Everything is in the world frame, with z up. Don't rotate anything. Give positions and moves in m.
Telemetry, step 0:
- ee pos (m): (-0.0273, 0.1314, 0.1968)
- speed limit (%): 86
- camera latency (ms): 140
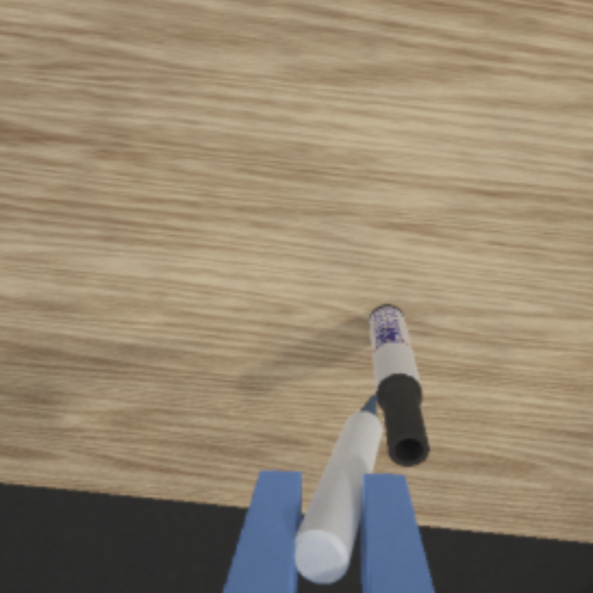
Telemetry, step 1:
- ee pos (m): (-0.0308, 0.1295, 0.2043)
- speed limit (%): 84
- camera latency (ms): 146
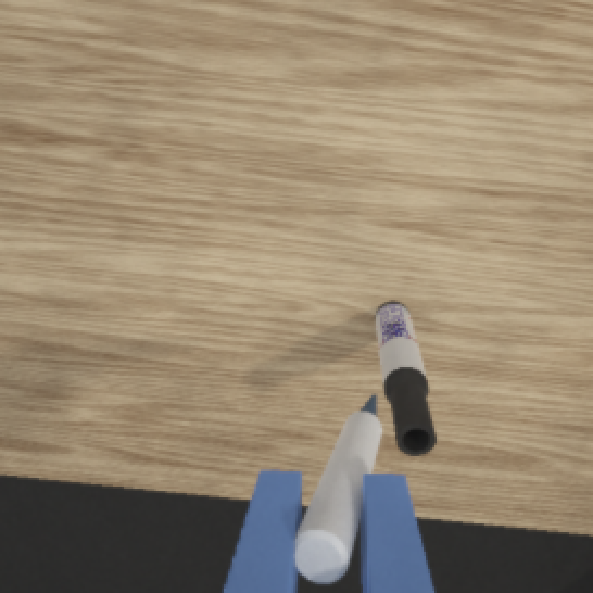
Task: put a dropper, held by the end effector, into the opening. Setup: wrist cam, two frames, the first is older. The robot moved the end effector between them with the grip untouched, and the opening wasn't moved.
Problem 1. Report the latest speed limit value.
84%
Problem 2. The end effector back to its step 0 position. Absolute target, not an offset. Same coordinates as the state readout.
(-0.0273, 0.1314, 0.1968)
